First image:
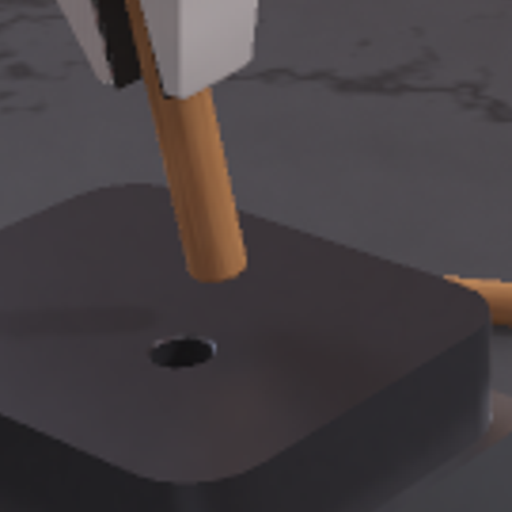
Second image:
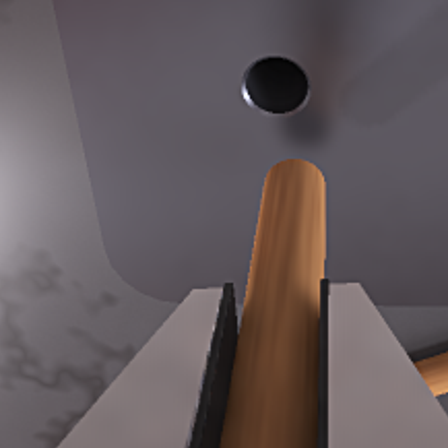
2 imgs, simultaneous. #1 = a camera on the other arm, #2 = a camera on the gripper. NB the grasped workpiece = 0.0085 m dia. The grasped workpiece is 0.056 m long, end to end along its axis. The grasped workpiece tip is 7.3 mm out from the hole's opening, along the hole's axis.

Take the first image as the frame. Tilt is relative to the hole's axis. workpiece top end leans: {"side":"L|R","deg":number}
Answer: {"side":"L","deg":6}
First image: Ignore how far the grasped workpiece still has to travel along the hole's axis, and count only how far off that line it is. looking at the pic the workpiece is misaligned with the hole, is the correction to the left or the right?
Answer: to the left
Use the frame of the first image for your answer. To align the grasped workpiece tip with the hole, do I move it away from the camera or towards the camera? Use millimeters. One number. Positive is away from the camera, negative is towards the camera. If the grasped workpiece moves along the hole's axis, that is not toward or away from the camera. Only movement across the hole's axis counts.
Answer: -9.6
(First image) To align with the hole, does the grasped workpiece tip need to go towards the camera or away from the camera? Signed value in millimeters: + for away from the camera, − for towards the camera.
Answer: -9.6
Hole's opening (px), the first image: (181, 350)
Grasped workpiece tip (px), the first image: (218, 271)
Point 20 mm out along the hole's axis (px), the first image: (165, 221)
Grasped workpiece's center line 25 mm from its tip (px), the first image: (182, 110)
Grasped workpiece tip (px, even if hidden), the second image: (295, 183)
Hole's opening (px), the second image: (276, 87)
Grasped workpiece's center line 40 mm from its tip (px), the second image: (274, 420)
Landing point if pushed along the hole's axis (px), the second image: (299, 154)
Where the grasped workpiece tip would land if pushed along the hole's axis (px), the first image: (223, 316)
